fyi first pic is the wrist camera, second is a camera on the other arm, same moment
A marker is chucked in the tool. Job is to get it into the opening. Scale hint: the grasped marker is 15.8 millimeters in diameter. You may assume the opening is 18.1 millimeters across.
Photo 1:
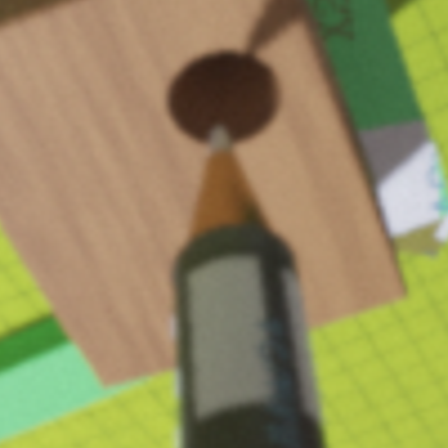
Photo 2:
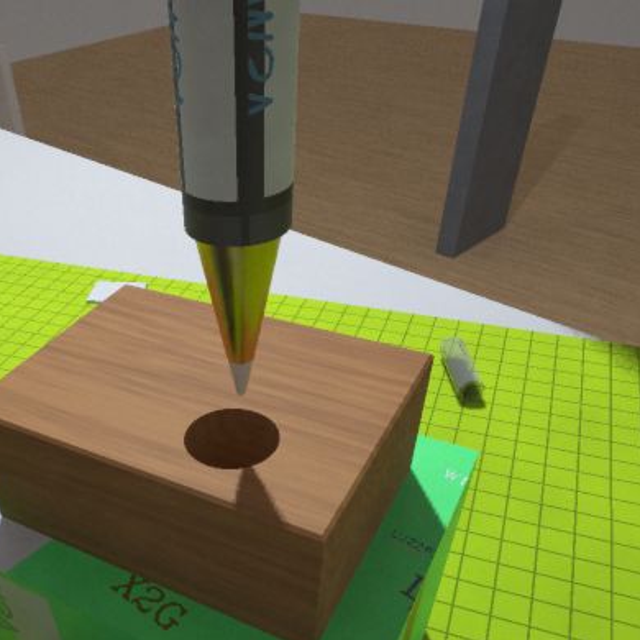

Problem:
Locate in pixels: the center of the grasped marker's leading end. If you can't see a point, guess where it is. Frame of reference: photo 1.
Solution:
(218, 131)
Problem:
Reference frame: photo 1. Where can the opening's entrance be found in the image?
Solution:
(224, 99)
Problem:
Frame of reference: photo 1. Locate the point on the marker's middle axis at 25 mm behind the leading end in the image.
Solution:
(231, 243)
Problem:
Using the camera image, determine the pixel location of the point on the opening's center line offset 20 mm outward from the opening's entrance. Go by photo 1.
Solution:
(234, 178)
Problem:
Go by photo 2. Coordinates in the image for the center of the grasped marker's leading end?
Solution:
(241, 392)
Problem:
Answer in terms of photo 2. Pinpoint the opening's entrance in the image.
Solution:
(231, 437)
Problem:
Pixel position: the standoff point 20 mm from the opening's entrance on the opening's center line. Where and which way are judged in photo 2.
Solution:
(228, 344)
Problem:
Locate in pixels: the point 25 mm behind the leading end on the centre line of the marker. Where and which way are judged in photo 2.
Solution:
(238, 257)
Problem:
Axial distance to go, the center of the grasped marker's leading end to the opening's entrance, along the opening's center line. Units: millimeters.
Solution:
10 mm
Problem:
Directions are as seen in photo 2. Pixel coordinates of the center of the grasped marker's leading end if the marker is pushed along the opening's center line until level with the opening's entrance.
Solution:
(242, 436)
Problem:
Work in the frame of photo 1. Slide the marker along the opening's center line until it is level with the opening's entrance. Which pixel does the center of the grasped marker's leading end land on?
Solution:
(214, 93)
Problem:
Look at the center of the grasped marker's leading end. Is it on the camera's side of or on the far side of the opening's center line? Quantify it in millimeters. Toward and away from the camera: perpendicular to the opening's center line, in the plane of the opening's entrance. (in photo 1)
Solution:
1 mm to the camera's side
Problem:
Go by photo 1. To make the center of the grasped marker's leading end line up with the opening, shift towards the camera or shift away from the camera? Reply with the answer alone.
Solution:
Away
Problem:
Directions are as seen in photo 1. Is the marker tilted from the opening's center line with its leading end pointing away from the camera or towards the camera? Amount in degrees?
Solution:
0 degrees
